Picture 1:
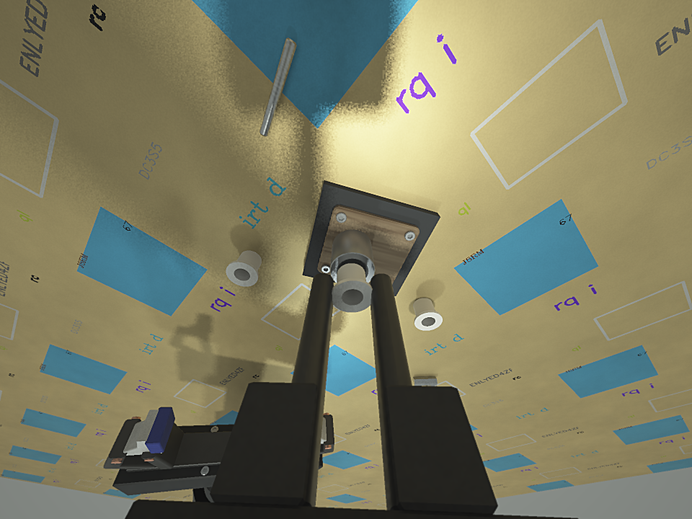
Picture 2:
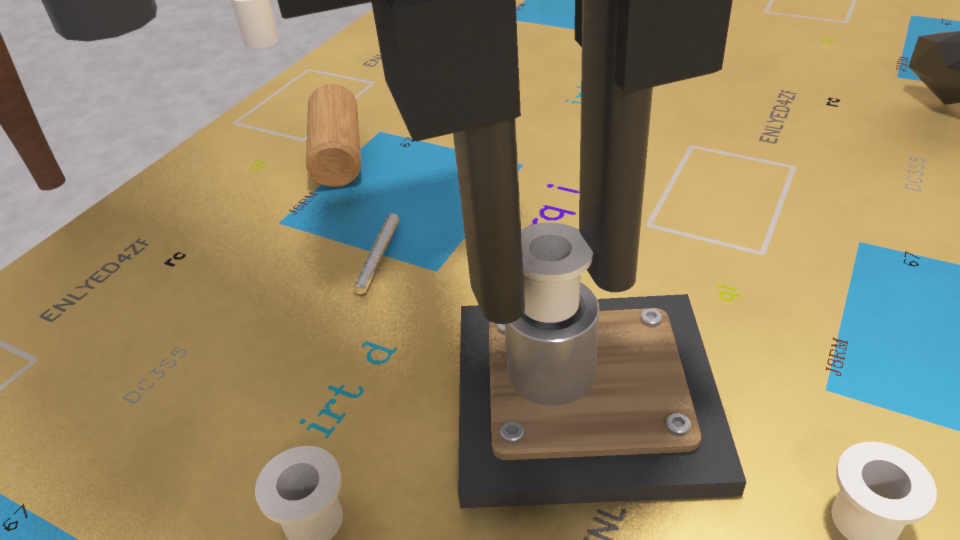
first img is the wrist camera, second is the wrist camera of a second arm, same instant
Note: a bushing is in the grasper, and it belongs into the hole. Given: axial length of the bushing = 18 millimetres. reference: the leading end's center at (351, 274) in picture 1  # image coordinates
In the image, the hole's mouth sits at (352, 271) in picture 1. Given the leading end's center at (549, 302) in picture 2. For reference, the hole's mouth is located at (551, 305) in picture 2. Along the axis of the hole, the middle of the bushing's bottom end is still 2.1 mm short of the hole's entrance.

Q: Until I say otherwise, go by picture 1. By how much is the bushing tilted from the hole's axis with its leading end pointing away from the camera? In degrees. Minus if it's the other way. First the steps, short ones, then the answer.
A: If it were straight, the bushing would be seen about 39° from end-on
It's seen about 37° from end-on
Its back end leans 39 - 37 = 2° nearer to the camera, so its leading end points further from the camera
Answer: 2
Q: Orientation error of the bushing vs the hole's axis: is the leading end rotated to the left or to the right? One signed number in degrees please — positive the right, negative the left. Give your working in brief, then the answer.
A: Leading end at (351, 274)
10 mm back along its center line: (351, 287)
If it were straight, that would be at (351, 287)
The difference has a component of 0.6 px to the right
At about 2.01 px/mm, that's 0.6 / 2.01 = 0.3 mm
Its back end leans asin(0.3 / 10) = 2° that way, so its leading end points to the left
Answer: -2
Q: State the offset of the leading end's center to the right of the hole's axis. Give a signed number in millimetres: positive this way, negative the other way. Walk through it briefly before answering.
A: Leading end at (351, 274), hole at (352, 271)
Gap along the axis ≈ 2.1 mm
Pushed straight in, it lands at (351, 272)
Its miss has a component of 1.4 px to the left
Scale that way ≈ 1.86 px/mm
Offset = 1.4 / 1.86 = 0.8 mm
Answer: -0.8
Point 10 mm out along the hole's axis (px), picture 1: (352, 283)
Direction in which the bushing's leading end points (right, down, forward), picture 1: [-0.01, -0.56, 0.83]
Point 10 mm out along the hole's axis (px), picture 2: (551, 277)
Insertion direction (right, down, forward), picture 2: [0.07, 0.75, 0.66]
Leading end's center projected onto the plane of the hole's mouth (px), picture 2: (549, 307)
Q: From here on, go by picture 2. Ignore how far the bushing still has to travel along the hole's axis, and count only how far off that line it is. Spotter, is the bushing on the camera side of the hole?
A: Yes
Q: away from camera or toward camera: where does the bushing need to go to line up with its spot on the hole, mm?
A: away from camera, 0.7 mm
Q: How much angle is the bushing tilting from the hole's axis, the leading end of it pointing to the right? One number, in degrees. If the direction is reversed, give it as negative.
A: -1
